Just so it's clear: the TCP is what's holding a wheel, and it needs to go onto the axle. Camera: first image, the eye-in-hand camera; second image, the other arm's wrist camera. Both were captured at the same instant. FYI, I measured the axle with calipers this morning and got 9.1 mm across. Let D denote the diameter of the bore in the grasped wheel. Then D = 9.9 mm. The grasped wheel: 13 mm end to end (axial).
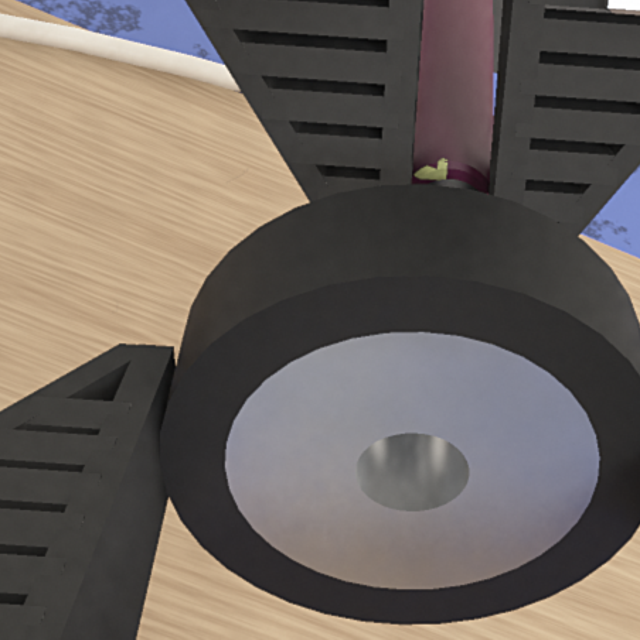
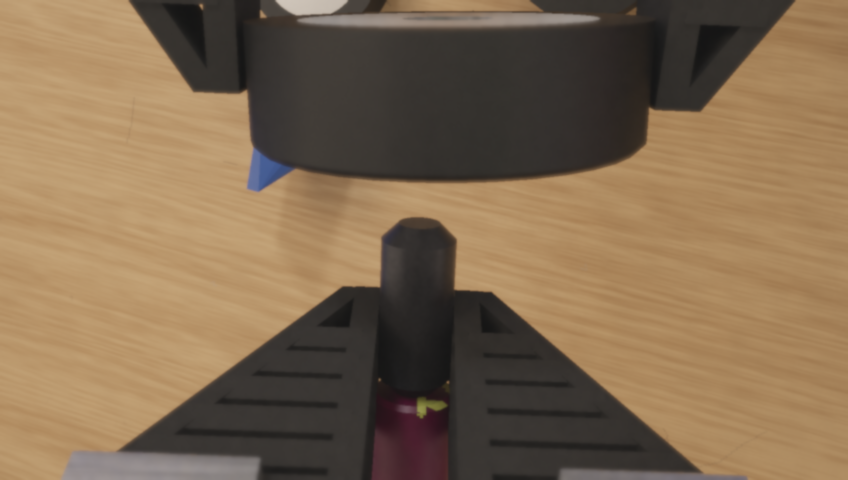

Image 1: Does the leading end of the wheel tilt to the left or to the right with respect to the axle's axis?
Left
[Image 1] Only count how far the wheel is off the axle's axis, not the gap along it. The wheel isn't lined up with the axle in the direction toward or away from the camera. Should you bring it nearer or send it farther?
Farther
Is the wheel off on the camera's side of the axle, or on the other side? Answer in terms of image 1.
the camera's side
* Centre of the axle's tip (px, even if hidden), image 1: (443, 321)
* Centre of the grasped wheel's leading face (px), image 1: (412, 370)
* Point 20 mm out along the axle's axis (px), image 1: (437, 463)
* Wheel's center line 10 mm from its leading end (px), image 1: (412, 446)
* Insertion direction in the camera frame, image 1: [0.05, -0.63, 0.78]
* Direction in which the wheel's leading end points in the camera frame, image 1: [0.00, -0.63, 0.78]
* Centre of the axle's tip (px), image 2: (419, 222)
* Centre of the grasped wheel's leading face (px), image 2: (447, 139)
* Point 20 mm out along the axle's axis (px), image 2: (426, 50)
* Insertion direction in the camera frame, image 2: [-0.04, 0.95, 0.30]
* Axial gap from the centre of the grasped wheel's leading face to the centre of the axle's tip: 10.5 mm
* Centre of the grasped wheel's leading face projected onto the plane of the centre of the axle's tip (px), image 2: (443, 229)
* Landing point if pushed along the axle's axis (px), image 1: (417, 301)
